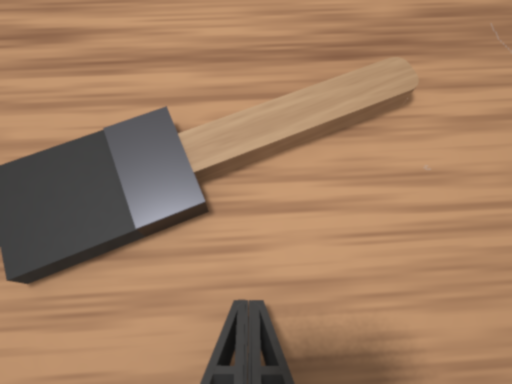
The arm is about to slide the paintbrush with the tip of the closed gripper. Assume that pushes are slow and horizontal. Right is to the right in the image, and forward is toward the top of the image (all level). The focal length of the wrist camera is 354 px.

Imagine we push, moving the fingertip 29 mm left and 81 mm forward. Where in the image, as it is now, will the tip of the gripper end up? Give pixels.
[180, 113]

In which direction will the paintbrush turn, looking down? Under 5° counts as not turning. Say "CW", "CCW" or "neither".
CCW
